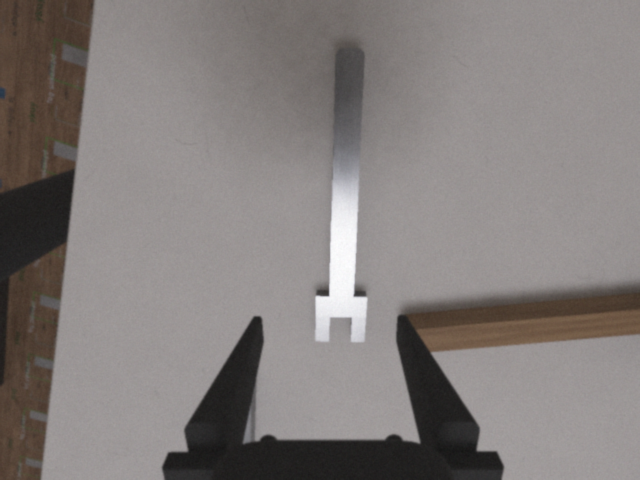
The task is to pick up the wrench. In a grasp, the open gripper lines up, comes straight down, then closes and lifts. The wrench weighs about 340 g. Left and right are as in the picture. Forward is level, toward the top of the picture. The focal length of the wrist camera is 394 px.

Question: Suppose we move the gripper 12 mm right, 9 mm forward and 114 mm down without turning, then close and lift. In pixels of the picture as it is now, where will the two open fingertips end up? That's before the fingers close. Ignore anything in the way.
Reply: (302, 227) and (388, 226)

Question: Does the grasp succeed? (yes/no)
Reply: yes
